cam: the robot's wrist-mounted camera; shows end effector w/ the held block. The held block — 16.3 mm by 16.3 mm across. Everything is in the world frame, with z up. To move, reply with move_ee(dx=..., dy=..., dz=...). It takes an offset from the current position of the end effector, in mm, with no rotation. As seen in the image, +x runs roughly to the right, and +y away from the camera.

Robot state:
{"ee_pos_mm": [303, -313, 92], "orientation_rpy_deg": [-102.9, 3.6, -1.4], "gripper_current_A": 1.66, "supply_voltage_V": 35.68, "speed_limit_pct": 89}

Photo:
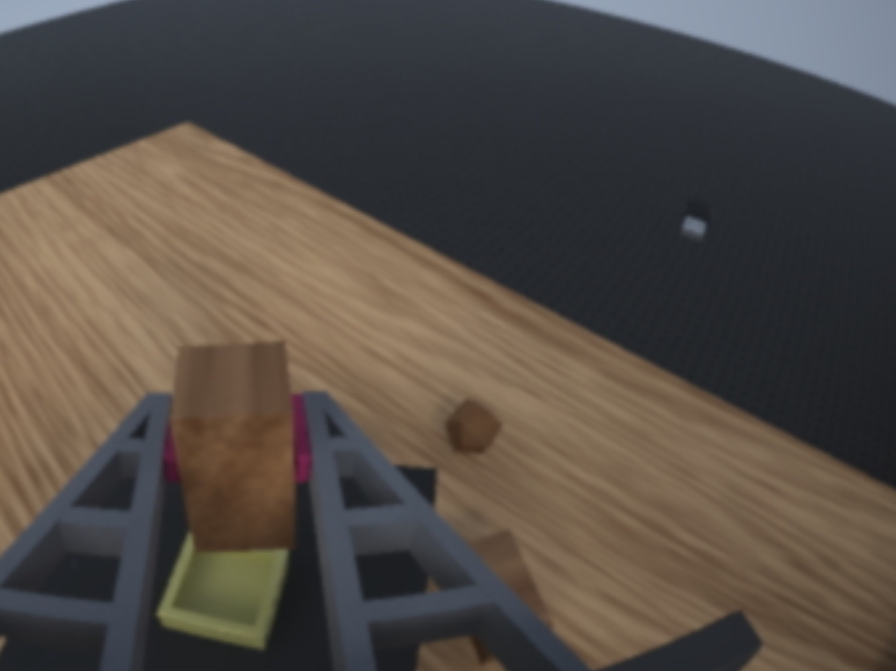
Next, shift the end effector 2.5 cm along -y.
move_ee(dx=0, dy=-25, dz=0)
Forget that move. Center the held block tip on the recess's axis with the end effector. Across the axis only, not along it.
move_ee(dx=-6, dy=-2, dz=0)
